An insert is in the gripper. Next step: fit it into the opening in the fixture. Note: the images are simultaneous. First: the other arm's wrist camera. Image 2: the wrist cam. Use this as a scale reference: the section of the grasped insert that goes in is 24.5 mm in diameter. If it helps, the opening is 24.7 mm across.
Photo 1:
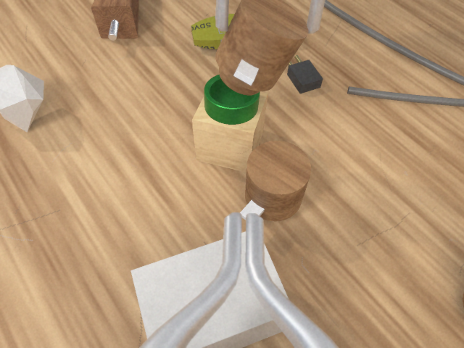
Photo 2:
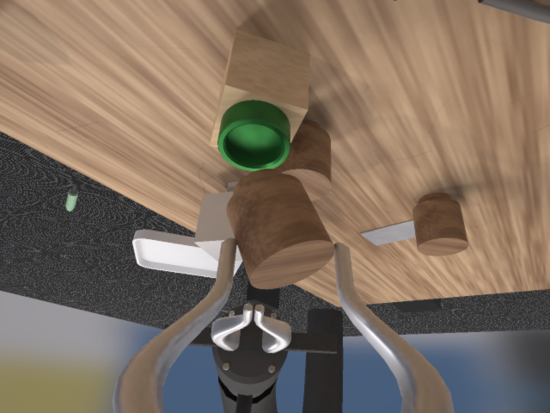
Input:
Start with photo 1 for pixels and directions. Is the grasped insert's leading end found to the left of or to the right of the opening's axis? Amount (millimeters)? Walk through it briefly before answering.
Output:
Tip at (239, 79), opening at (232, 89)
Gap along the axis ≈ 14.4 mm
Pushed straight in, it lands at (238, 100)
Its miss has a component of 6.8 px to the right
Scale that way ≈ 1.81 px/mm
Offset = 6.8 / 1.81 = 3.8 mm
Answer: 3.8 mm right
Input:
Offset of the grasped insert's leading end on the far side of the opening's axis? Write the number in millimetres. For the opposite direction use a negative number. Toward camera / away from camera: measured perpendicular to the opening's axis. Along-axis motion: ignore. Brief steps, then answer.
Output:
Photo 1: tip at (239, 79), opening at (232, 89)
Photo 2: tip at (259, 187), opening at (253, 147)
Let g be the gap along the axis, d the offset away from photo 1's camera, and s the offset to the right in photo 1
s ≈ 3.7 mm
In photo 1 it looks 5.5 mm out along the axis: 0.77 g + 0.63 d - 0.01 s = 5.5
In photo 2 it looks 16.4 mm out along the axis: 0.71 g - 0.7 d - 0.01 s = 16.4
Solving: g = 14.4 mm, d = -8.8 mm
Answer: -8.8
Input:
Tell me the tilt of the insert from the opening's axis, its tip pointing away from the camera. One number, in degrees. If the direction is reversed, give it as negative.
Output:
-2
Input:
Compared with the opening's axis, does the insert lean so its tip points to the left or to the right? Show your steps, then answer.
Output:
Tip at (239, 79)
30 mm back along its center line: (267, 30)
If it were straight, that would be at (243, 26)
The difference has a component of 24.2 px to the right
At about 2.16 px/mm, that's 24.2 / 2.16 = 11.2 mm
Its rear end leans asin(11.2 / 30) = 22° that way, so its tip points to the left
Answer: left
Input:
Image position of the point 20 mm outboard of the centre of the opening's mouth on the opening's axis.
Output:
(233, 59)
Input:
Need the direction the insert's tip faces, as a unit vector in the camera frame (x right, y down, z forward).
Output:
[-0.41, 0.58, 0.71]
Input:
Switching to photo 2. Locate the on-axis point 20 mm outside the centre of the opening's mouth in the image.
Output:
(250, 184)
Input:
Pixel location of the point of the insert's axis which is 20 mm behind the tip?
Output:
(275, 225)
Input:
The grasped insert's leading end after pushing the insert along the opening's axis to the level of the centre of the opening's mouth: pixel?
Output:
(261, 162)
